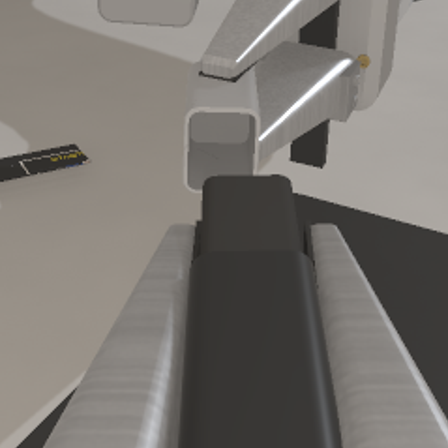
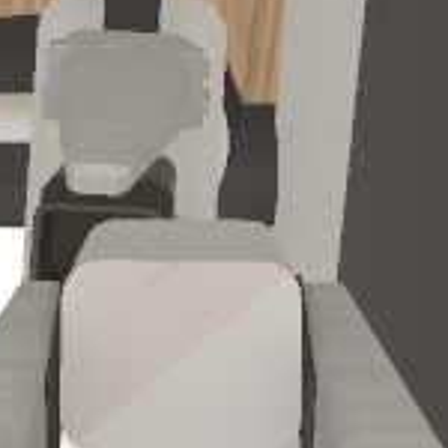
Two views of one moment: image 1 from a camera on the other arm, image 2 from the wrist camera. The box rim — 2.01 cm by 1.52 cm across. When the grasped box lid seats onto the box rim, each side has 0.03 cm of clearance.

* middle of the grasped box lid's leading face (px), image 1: [221, 152]
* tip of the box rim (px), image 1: [247, 226]
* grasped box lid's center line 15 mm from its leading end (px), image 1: [220, 123]
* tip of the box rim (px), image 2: [95, 255]
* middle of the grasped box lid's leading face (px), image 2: [181, 297]
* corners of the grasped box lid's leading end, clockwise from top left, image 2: [84, 219], [279, 220], [279, 377], [82, 376]
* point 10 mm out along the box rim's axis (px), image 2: [91, 268]
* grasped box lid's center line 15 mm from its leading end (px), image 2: [181, 326]
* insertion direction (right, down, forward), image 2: [-0.01, 0.08, 1.00]
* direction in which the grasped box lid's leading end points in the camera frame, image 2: [-0.02, 0.09, 1.00]
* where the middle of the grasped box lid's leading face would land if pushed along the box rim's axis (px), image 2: [182, 229]
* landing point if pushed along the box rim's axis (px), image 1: [220, 290]
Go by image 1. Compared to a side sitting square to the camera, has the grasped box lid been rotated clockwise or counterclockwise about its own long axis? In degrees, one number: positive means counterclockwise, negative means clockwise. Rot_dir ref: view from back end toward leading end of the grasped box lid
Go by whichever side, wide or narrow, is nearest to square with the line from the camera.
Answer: 3
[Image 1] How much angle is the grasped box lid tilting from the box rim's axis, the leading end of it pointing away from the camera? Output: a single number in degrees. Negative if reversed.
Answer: 0
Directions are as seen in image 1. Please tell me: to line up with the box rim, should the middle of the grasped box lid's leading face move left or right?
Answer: right
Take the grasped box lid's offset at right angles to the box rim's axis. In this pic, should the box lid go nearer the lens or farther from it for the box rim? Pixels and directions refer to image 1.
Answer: Nearer
